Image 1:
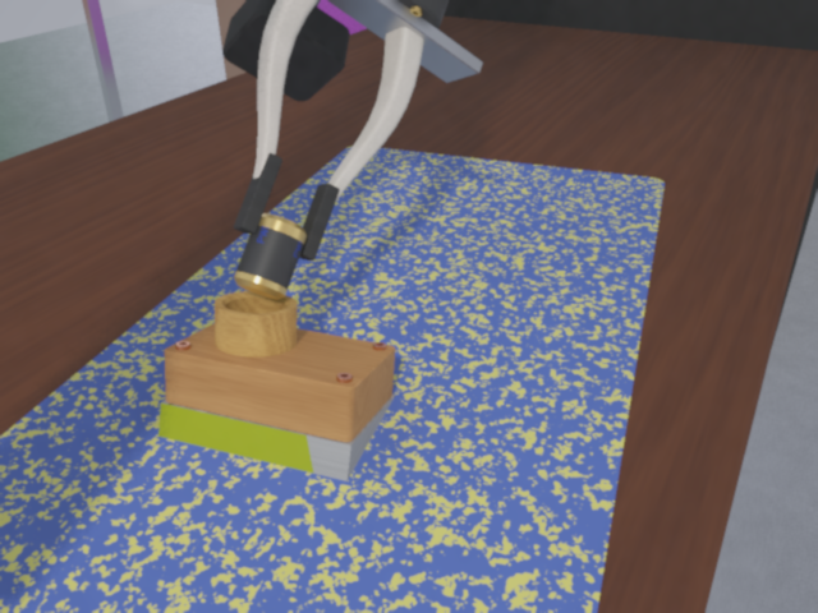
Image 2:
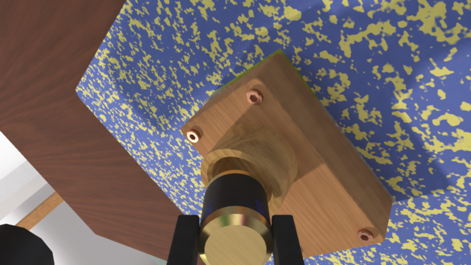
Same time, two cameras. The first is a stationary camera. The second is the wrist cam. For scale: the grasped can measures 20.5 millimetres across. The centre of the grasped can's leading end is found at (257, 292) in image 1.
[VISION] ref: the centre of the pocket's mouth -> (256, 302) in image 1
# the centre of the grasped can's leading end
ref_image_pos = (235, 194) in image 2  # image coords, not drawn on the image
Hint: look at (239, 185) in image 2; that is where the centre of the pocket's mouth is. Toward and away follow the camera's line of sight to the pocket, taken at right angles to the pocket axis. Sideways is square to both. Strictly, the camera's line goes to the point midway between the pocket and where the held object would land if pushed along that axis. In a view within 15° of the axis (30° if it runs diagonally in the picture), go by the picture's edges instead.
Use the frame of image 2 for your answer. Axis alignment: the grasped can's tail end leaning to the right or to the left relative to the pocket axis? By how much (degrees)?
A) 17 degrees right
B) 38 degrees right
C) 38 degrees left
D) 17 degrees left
A
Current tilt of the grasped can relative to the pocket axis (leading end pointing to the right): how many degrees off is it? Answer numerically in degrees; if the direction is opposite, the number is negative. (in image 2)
-17
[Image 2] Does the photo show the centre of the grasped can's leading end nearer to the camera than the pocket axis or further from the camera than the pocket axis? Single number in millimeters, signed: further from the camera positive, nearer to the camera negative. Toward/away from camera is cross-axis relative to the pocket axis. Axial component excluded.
-0.2
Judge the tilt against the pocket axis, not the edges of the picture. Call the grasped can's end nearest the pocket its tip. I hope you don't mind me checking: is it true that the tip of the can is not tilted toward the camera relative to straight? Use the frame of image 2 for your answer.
Yes
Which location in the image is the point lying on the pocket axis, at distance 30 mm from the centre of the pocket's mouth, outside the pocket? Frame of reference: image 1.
(257, 225)
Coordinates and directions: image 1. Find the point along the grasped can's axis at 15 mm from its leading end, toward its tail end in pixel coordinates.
(271, 255)
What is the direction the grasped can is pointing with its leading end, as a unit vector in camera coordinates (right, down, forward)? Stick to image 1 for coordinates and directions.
[-0.31, 0.94, -0.15]
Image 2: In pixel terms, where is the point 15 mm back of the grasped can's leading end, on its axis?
(235, 220)
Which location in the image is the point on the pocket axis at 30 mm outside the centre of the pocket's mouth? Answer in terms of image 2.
(194, 252)
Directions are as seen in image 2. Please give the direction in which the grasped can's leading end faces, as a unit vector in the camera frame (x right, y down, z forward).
[0.00, -0.37, 0.93]
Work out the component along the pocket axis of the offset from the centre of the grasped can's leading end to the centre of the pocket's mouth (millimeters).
4.2
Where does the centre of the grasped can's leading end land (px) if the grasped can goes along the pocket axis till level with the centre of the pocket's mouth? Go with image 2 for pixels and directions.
(240, 186)
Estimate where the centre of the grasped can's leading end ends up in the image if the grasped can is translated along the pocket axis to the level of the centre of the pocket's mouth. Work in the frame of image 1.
(257, 302)
